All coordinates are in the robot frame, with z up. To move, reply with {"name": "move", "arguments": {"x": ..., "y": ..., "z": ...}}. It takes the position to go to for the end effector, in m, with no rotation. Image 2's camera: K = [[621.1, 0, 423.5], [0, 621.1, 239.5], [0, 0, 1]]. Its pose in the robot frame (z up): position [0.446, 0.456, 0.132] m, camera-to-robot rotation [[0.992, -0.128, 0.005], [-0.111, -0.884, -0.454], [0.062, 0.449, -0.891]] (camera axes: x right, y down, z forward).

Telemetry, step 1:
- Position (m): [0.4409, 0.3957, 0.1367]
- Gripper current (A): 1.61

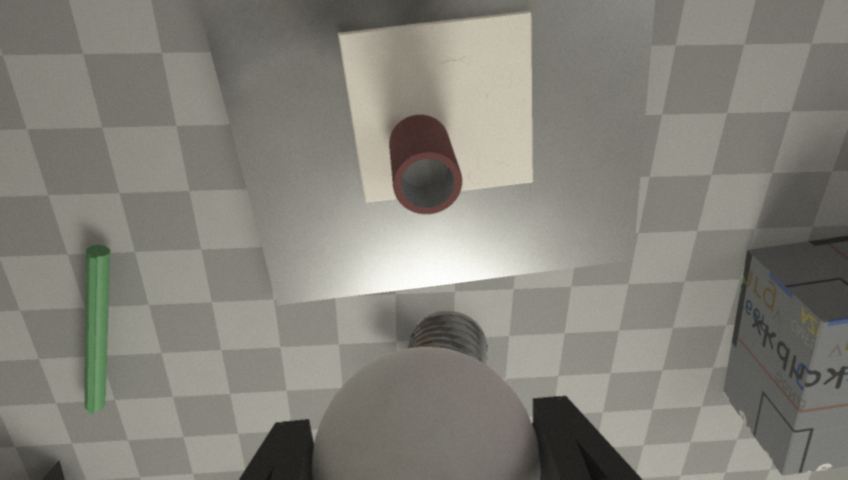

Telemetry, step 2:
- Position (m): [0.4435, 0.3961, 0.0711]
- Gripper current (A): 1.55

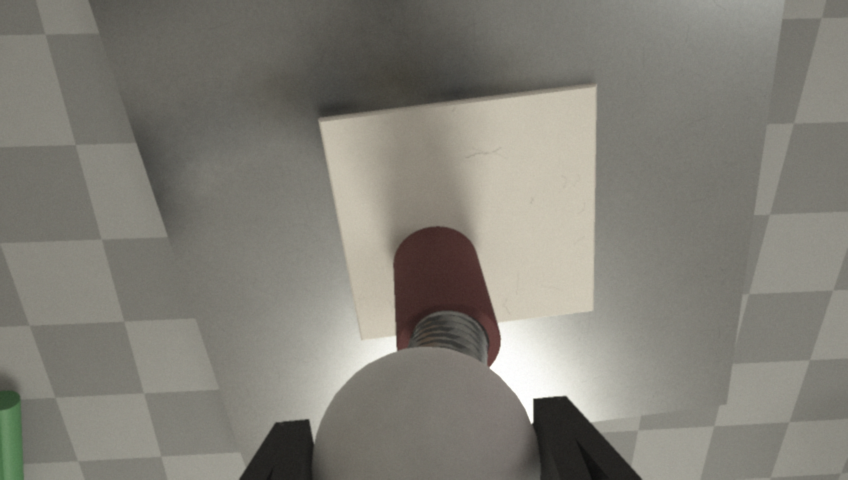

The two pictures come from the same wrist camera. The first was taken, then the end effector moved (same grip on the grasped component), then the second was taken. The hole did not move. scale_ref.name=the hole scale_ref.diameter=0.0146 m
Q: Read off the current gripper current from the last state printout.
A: 1.55 A
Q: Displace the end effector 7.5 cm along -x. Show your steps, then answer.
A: Now at [0.4435, 0.3961, 0.0711]
Move by [-0.0750, 0.0000, 0.0000]
x: 0.4435 - 0.0750 = 0.3685
y: 0.3961 + 0.0000 = 0.3961
z: 0.0711 + 0.0000 = 0.0711
Answer: {"name": "move", "arguments": {"x": 0.3685, "y": 0.3961, "z": 0.0711}}
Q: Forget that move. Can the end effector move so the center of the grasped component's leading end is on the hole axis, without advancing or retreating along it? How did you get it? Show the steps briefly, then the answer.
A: Now at [0.4435, 0.3961, 0.0711]
Move by [0.0000, -0.0017, 0.0000]
x: 0.4435 + 0.0000 = 0.4435
y: 0.3961 - 0.0017 = 0.3944
z: 0.0711 + 0.0000 = 0.0711
Answer: {"name": "move", "arguments": {"x": 0.4435, "y": 0.3944, "z": 0.0711}}
